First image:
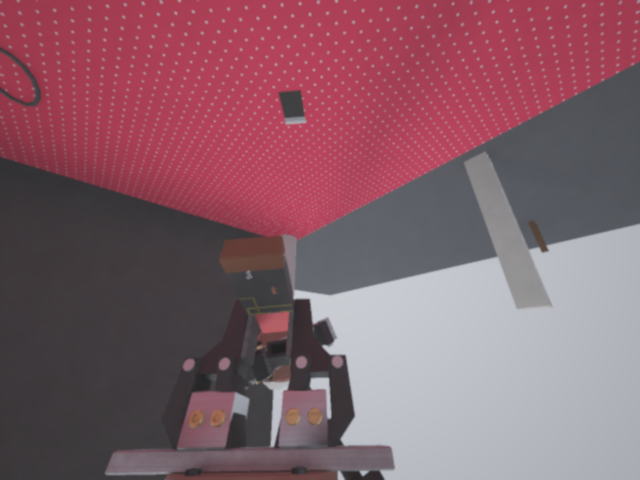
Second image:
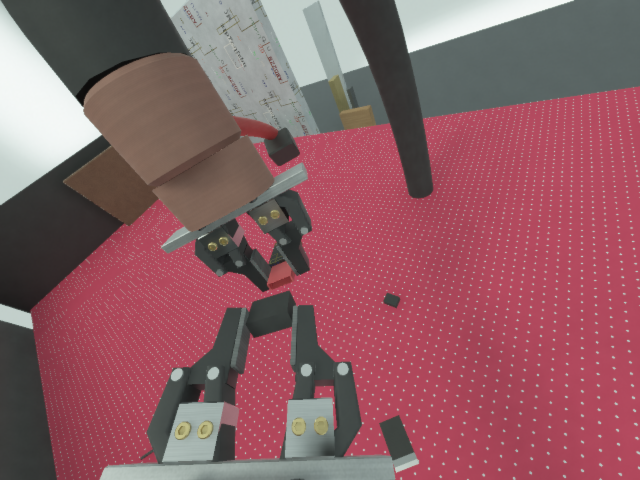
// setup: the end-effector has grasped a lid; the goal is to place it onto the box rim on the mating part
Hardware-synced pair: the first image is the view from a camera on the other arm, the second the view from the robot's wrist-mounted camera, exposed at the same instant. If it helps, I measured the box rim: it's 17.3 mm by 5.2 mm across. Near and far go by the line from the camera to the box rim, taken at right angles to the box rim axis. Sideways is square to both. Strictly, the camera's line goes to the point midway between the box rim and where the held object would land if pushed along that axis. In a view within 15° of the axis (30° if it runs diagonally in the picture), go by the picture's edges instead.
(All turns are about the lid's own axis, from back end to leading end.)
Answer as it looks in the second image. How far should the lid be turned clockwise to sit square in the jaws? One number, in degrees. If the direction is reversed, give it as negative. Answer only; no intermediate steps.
17

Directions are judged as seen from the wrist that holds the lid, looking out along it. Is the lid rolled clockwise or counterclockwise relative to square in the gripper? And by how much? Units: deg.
17 degrees counterclockwise

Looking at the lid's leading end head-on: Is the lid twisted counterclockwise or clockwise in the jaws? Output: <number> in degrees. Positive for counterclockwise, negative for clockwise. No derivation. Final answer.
-17
